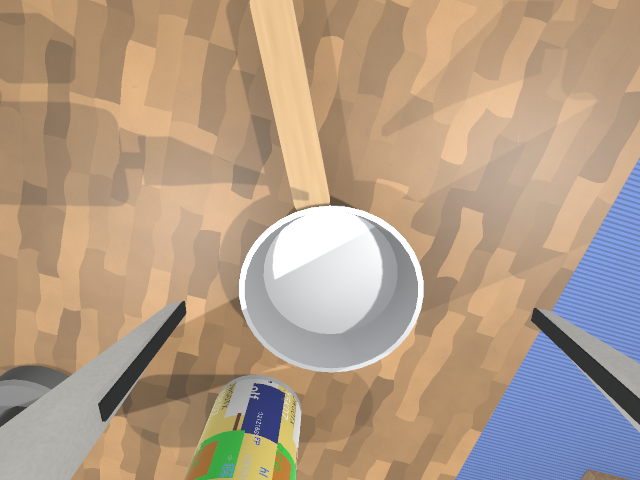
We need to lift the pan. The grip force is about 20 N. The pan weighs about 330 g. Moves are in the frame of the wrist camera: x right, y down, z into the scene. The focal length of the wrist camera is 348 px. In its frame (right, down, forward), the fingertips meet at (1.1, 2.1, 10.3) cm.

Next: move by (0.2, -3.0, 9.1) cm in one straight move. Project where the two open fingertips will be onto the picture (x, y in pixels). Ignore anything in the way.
(252, 221) and (435, 224)

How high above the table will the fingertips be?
5.0 cm

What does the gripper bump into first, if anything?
Nothing

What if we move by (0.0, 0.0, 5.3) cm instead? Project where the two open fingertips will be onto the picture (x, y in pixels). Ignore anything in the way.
(231, 284) and (459, 288)

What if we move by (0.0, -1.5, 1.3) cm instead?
(200, 254) and (508, 259)

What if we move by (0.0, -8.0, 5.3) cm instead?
(231, 105) and (459, 108)

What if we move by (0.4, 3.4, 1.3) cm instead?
(212, 402) and (521, 410)
